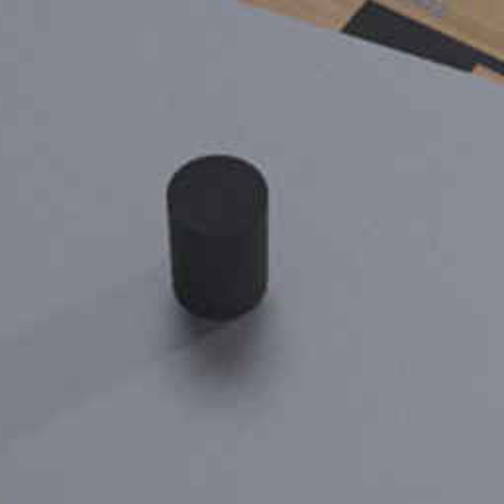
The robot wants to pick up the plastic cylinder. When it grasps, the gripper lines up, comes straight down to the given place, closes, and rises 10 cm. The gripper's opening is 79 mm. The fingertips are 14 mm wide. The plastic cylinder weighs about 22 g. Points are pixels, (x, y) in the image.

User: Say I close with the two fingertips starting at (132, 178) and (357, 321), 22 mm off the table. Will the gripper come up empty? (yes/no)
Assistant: no
